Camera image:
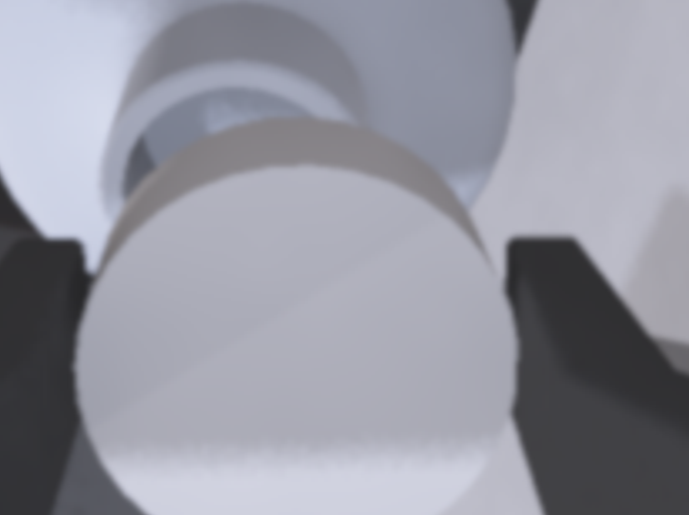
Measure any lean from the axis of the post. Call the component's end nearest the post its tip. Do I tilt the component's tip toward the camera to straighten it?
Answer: Yes.

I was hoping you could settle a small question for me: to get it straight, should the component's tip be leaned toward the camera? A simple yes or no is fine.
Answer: Yes

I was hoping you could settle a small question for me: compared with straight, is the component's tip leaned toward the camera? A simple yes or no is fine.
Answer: No

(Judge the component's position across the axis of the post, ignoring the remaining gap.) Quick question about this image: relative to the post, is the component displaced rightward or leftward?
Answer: It's displaced rightward.

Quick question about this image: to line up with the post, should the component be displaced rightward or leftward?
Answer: It should be displaced leftward.

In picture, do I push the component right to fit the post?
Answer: No
